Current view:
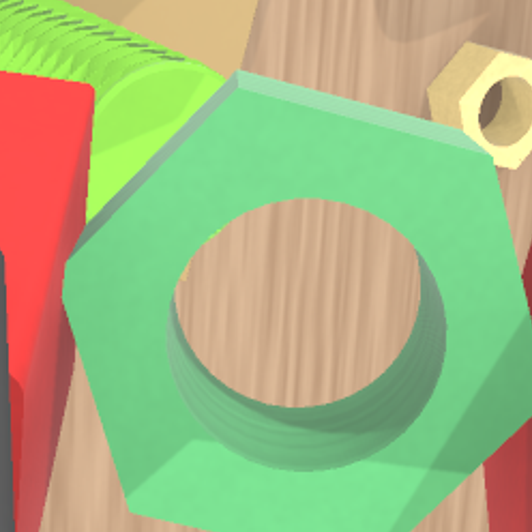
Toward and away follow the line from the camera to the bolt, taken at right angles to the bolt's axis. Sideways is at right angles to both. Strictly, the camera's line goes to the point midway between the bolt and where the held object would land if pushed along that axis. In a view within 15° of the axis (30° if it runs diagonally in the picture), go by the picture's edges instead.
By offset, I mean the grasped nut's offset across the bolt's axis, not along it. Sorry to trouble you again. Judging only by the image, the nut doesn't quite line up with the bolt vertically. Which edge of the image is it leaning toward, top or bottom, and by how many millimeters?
Bottom, 3.1 mm
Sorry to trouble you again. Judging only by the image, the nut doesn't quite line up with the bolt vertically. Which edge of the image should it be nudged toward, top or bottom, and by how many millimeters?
Top, 3.1 mm
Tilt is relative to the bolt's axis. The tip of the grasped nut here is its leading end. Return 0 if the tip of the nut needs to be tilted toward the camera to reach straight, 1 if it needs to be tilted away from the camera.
0
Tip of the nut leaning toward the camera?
No
